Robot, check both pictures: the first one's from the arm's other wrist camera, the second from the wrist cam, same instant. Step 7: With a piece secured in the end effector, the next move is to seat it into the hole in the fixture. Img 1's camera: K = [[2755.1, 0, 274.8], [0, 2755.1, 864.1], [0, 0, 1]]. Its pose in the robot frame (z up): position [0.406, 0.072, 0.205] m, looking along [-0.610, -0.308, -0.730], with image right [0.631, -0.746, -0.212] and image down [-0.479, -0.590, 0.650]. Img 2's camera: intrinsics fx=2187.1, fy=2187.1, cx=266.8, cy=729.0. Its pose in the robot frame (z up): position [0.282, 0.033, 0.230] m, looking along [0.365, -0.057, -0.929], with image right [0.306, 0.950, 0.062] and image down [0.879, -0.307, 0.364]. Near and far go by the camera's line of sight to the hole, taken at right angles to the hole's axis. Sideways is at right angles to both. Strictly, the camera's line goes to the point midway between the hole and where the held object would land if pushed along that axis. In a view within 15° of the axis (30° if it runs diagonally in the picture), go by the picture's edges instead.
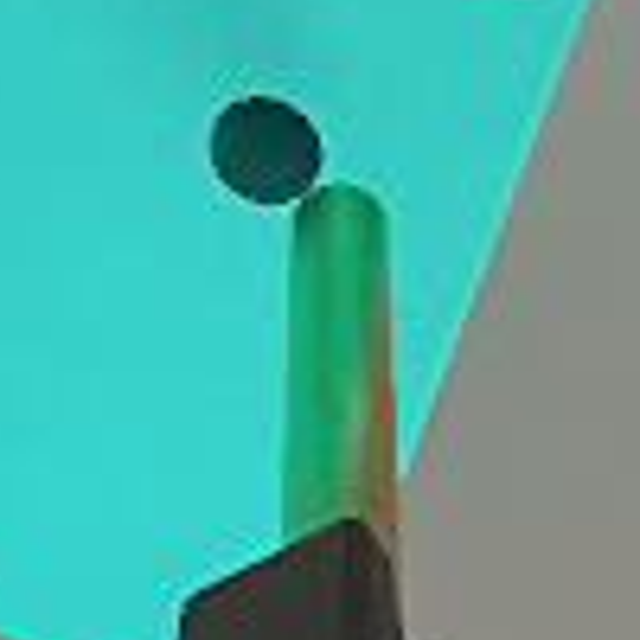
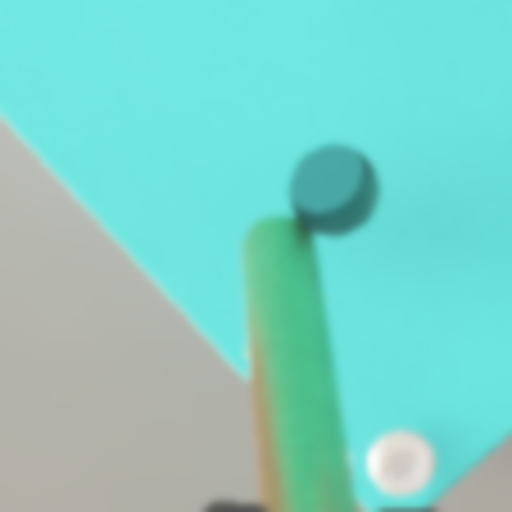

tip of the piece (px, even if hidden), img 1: [339, 225]
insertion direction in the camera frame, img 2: [-0.06, -0.36, 0.93]
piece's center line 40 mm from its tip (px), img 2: [302, 456]
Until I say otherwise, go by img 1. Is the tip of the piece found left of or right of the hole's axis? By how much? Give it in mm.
right, 6.7 mm
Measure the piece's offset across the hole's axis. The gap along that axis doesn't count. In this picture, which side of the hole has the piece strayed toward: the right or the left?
It has strayed toward the right.
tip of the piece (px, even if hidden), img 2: [278, 247]
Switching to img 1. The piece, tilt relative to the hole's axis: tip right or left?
left
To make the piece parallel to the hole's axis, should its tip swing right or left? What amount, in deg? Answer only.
right, 8.5°
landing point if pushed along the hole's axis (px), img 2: [274, 238]
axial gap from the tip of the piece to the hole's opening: 5.0 mm
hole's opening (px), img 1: [265, 151]
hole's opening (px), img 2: [334, 190]
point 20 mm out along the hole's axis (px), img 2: [356, 224]
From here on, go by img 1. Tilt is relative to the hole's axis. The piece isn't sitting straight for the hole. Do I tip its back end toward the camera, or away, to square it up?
Away
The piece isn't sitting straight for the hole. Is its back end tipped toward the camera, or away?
Toward
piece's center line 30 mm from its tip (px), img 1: [340, 426]
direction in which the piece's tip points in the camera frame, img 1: [0.02, -0.59, 0.81]
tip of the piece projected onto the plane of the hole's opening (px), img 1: [353, 190]
